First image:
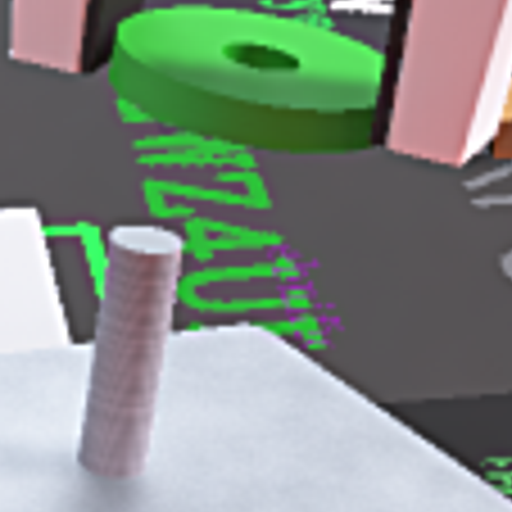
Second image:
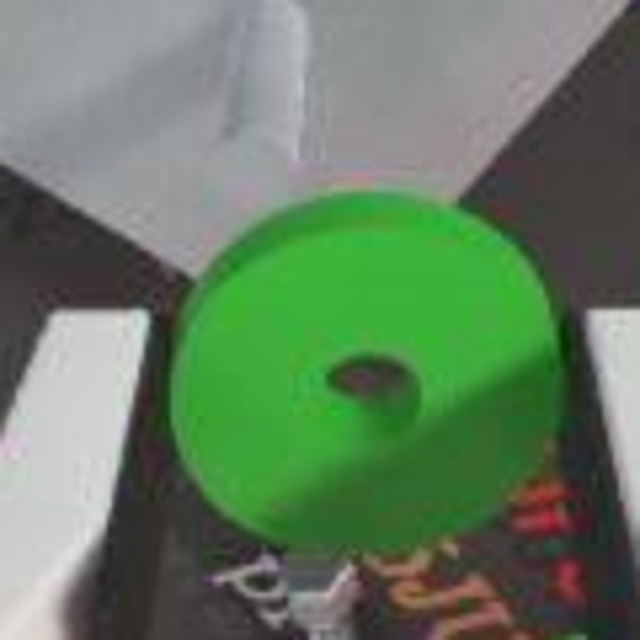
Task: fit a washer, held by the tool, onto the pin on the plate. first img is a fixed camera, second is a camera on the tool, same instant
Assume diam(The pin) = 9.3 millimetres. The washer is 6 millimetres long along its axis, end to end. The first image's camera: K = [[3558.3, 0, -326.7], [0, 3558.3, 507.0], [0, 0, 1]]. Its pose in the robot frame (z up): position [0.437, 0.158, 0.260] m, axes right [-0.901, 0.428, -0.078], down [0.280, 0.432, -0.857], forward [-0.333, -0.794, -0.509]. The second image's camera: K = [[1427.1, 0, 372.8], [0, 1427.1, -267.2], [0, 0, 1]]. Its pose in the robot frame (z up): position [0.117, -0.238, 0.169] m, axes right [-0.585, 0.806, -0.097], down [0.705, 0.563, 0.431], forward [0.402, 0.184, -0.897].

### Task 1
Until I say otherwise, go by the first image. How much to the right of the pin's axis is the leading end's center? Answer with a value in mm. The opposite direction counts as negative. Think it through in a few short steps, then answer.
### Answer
Leading end at x=251, y=100, pin at x=146, y=239
Gap along the axis ≈ 22.9 mm
Pushed straight on, it lands at x=223, y=272
Its miss has a component of 80.9 px right
Scale that way ≈ 7.93 px/mm
Offset = 80.9 / 7.93 = 10.2 mm
=> 10.2
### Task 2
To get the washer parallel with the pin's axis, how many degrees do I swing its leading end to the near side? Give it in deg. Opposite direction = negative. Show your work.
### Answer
Leading end at x=251, y=100
10 mm back along its center line: x=268, y=23
If it were straight, that would be at x=264, y=23
The difference has a component of 0.2 px to the far side
At about 2.48 px/mm, that's 0.2 / 2.48 = 0.1 mm
Its rear end leans asin(0.1 / 10) = 1° that way, so its leading end points to the near side
=> -1
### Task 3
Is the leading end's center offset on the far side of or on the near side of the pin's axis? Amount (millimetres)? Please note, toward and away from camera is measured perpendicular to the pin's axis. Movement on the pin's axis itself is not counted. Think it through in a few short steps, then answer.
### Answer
The first image: leading end at x=251, y=100, pin at x=146, y=239
The second image: leading end at x=365, y=355, pin at x=253, y=172
Let g be the gap along the axis, d the offset away from the first image's camera, and s the offset to the right in the first image
s ≈ 10.2 mm
In the first image it looks 18.6 mm out along the axis: 0.93 g + 0.36 d = 18.6
In the second image it looks 15.2 mm out along the axis: 0.57 g - 0.75 d - 0.35 s = 15.2
Solving: g = 22.9 mm, d = -7.6 mm
=> 7.6 mm to the near side
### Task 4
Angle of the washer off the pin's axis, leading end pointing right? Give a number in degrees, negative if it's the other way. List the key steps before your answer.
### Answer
Leading end at x=251, y=100
10 mm back along its center line: x=268, y=23
If it were straight, that would be at x=264, y=23
The difference has a component of 4.0 px right
At about 8.28 px/mm, that's 4.0 / 8.28 = 0.5 mm
Its rear end leans asin(0.5 / 10) = 3° that way, so its leading end points left
=> -3
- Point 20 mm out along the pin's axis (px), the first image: x=169, y=92
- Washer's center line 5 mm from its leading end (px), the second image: x=368, y=393
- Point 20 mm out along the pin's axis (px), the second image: x=238, y=298
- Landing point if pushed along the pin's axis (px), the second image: x=365, y=205
